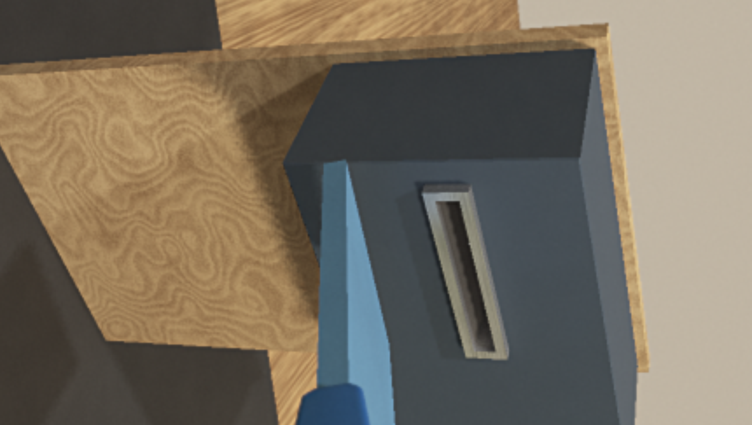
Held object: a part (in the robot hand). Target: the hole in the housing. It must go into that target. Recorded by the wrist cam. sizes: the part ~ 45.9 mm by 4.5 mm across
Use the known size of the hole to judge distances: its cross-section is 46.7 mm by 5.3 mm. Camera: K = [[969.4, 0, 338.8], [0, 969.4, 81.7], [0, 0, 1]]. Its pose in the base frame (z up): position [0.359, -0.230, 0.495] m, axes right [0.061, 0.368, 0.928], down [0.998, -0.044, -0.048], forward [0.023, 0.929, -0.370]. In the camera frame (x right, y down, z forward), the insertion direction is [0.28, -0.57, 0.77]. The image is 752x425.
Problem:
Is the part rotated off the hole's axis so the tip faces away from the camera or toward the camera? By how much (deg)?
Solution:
away, 16°
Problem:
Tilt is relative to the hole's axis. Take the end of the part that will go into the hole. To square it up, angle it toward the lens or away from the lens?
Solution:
Toward the lens
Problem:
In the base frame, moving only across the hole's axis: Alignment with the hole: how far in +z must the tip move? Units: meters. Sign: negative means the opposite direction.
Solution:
0.0165
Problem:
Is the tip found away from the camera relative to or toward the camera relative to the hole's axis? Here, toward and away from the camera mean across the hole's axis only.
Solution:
toward
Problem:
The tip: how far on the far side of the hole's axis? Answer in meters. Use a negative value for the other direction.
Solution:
-0.0126
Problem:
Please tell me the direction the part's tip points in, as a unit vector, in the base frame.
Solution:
[-0.38, 0.87, -0.32]
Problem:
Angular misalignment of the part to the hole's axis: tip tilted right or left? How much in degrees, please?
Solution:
left, 14°
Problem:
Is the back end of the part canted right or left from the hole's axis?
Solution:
right
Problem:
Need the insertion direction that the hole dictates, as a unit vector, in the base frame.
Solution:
[-0.53, 0.85, 0.00]
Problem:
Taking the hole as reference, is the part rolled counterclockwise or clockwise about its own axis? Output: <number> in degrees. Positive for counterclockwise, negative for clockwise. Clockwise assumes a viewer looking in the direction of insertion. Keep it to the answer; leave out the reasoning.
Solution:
-1
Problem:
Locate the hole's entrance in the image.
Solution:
(467, 280)
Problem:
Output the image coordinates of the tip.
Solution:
(357, 257)
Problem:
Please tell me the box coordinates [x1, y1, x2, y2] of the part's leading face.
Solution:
[323, 159, 389, 347]
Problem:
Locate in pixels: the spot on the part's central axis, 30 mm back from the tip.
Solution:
(360, 353)
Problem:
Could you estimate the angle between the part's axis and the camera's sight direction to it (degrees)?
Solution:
34°
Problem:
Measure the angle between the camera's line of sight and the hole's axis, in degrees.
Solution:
48°
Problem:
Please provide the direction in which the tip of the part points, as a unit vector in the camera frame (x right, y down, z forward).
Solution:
[0.00, -0.40, 0.92]
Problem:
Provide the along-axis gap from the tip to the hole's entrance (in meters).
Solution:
0.0149 m
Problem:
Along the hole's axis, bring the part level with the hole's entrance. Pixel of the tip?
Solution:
(375, 209)
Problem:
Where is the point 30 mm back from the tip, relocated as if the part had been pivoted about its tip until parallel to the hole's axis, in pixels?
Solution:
(314, 374)
